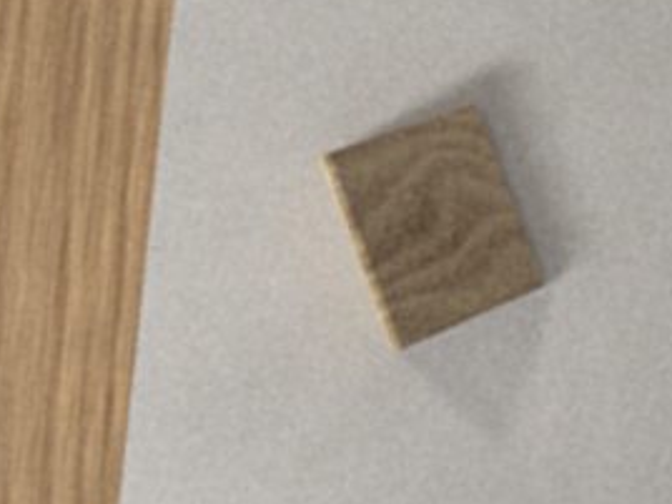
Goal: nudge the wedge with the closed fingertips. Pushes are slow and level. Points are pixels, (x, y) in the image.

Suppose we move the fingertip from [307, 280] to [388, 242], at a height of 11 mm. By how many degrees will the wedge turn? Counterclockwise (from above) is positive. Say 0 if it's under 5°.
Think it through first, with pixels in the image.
In the image, it goes mostly right.
The center of mass is at [412, 230].
The push's line passes through the center of mass.
Pushing right, through the center of mass, slides it with almost no turn.
Answer: 0
